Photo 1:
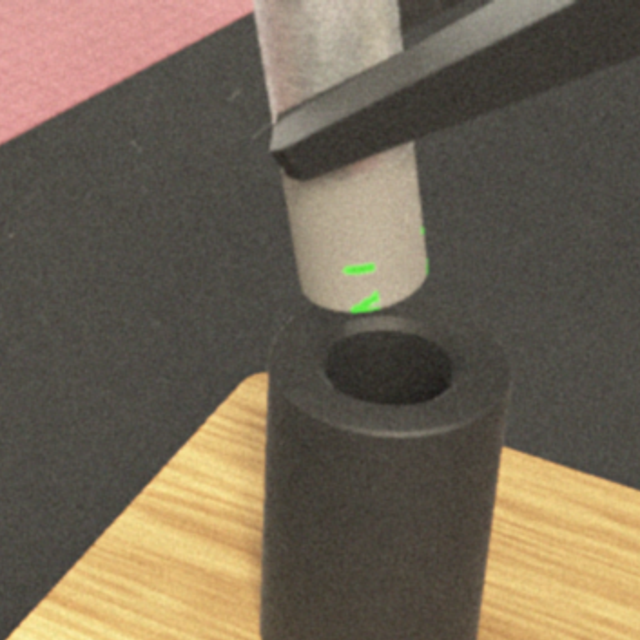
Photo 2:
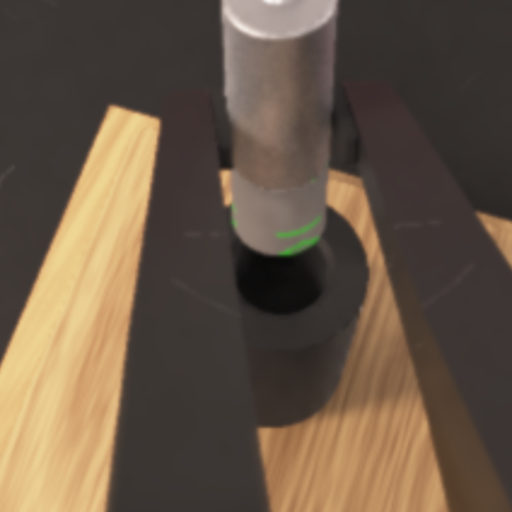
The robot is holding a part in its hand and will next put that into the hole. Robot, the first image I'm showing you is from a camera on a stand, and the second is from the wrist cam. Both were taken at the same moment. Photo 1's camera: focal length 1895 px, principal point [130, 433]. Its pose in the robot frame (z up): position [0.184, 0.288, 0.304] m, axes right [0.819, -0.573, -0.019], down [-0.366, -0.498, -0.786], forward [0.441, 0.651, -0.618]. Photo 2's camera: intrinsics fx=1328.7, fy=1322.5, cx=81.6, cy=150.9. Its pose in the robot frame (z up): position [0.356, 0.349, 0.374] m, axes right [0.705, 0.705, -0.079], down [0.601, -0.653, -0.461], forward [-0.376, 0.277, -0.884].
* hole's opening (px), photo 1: [389, 359]
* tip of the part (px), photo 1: [363, 276]
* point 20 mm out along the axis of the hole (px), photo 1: [401, 212]
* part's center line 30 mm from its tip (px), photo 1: [330, 38]
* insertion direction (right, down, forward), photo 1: [0.02, 0.79, 0.62]
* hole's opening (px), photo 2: [280, 267]
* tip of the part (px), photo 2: [279, 217]
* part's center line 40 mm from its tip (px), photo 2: [279, 46]
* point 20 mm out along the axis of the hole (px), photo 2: [287, 216]
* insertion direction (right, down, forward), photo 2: [0.08, 0.46, 0.88]
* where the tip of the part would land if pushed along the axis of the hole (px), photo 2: [275, 247]
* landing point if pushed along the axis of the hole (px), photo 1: [358, 359]

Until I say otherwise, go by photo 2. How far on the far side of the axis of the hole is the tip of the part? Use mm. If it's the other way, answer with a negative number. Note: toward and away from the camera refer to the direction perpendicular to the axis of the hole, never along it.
3.4

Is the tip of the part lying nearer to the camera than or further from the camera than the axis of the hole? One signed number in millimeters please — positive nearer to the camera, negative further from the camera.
-3.4

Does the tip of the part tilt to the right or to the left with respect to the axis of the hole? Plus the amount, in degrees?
right, 4.0°

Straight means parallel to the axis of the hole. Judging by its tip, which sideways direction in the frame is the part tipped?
Right

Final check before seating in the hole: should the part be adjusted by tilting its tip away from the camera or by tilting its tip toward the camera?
It should be adjusted by tilting its tip 9.1° away from the camera.

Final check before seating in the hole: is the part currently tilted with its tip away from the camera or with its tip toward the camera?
It is tilted with its tip 9.1° toward the camera.
